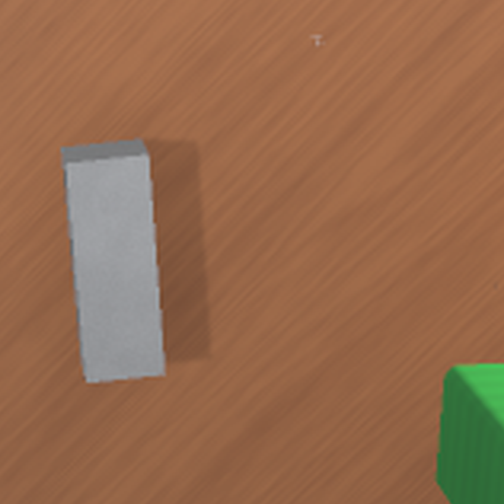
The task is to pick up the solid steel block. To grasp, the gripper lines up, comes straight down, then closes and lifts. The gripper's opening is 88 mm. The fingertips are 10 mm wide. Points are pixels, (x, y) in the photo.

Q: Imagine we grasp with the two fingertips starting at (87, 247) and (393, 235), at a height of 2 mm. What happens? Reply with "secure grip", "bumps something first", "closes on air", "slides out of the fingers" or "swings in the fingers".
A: bumps something first
